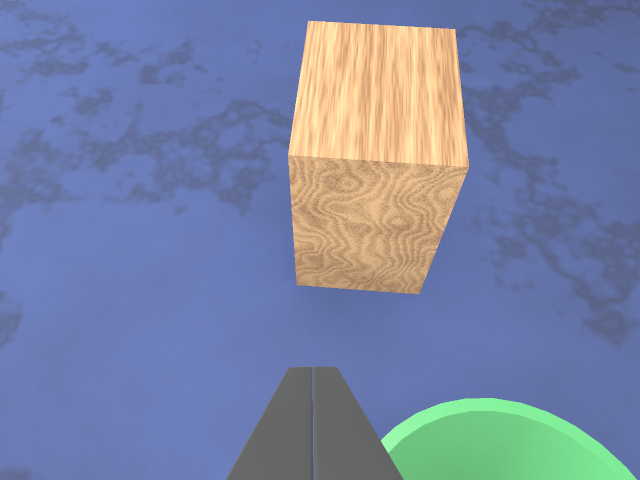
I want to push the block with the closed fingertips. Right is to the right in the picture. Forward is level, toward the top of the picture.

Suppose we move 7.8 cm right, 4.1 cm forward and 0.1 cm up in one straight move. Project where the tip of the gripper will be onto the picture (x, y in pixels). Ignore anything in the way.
[579, 235]

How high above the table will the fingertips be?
4.8 cm

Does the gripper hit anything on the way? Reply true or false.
false

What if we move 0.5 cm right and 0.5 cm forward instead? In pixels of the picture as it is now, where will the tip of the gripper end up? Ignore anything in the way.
[333, 352]

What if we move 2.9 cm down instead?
[313, 403]

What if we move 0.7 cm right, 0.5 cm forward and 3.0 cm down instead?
[334, 387]
